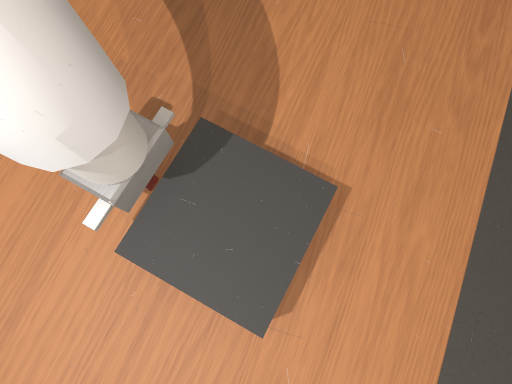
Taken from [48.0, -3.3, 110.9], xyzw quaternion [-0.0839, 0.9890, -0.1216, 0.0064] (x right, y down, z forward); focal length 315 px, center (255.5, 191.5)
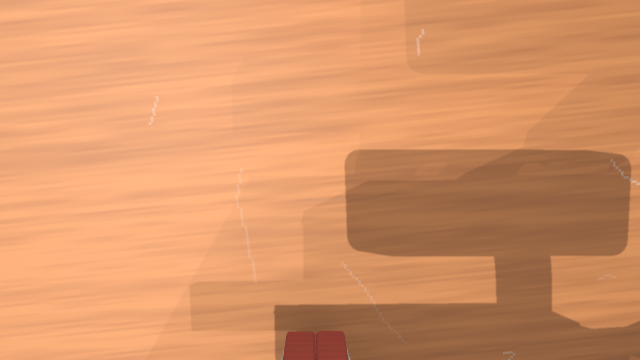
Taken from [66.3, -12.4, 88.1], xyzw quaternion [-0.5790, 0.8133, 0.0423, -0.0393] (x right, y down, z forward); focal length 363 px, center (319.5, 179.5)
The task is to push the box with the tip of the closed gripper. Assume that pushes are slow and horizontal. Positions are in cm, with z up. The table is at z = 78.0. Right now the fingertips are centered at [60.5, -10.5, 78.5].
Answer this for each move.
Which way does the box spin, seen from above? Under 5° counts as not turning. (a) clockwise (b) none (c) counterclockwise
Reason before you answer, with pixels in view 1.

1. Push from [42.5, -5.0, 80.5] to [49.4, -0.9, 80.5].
Center of mass: [231, 224]
Path: [314, 262] to [234, 294]
Looking along the push, its line passes 6.0 cm left of the center of mass.
Pushing on the left turns it clockwise.
Answer: a
